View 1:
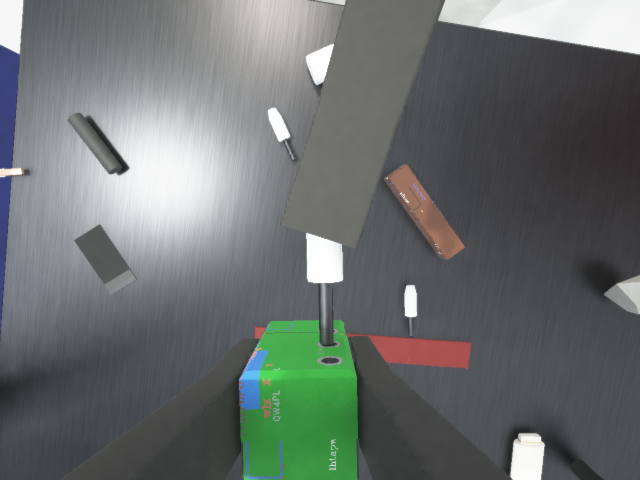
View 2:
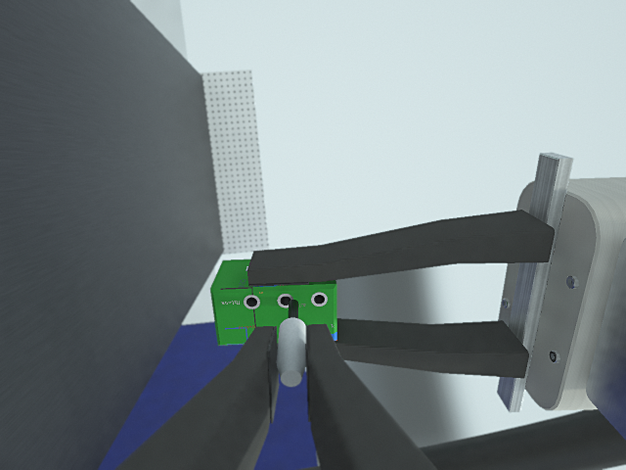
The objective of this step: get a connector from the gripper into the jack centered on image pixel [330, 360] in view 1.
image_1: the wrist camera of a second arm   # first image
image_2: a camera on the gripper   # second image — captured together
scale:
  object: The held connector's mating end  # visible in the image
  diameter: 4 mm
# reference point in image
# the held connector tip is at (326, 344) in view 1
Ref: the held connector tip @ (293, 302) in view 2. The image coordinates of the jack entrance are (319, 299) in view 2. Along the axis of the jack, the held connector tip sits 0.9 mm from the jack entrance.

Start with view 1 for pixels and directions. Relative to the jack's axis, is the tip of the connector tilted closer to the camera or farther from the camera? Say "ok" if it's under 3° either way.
ok

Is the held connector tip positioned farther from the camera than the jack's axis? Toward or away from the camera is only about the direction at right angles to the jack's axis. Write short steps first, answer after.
View 1: tip at (326, 344), jack at (330, 360)
View 2: tip at (293, 302), jack at (319, 299)
Let g be the gap along the axis, d the offset away from view 1's camera, and s the offset to the right in view 1
s ≈ -0.8 mm
In view 1 it looks 4.3 mm out along the axis: 0.94 g + 0.33 d = 4.3
In view 2 it looks -10.5 mm across the axis (right is positive): -1.0 d + 0.06 s = -10.5
Solving: g = 0.9 mm, d = 10.5 mm
So: yes

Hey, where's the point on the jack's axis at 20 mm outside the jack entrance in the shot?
(328, 281)

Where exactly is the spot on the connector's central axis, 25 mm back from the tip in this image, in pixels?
(324, 254)

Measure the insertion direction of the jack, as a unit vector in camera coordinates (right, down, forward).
[0.02, 1.00, 0.03]

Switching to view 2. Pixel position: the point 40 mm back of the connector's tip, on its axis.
(291, 371)

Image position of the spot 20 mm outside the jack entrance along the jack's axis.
(321, 328)

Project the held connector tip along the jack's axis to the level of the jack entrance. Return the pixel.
(293, 301)

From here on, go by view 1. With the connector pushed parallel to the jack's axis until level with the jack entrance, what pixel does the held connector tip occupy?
(326, 347)
